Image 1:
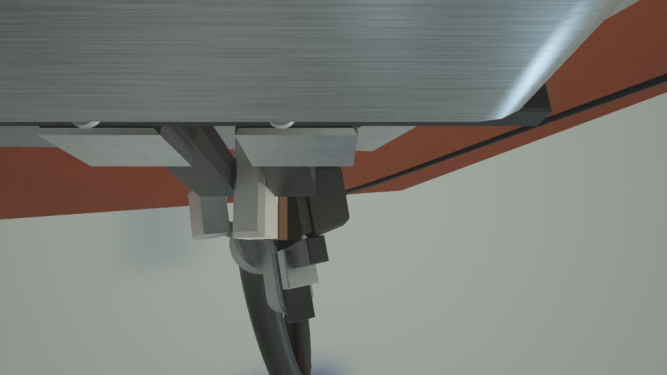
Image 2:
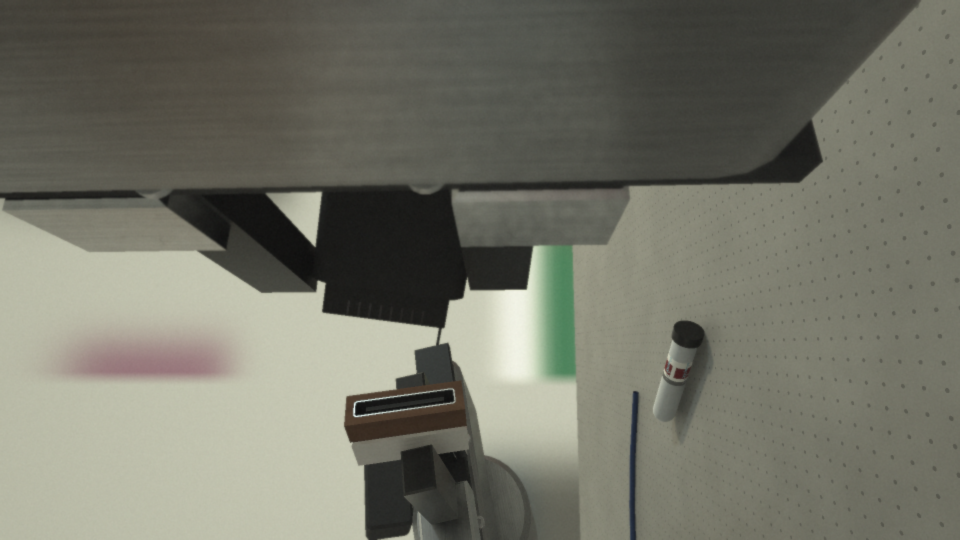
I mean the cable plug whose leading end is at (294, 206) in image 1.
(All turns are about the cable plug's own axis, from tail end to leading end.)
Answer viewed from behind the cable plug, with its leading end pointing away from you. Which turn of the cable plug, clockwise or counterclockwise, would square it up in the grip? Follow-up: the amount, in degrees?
10.0 degrees clockwise
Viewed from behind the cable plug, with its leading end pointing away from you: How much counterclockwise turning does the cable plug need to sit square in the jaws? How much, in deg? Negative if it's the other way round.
-10.0
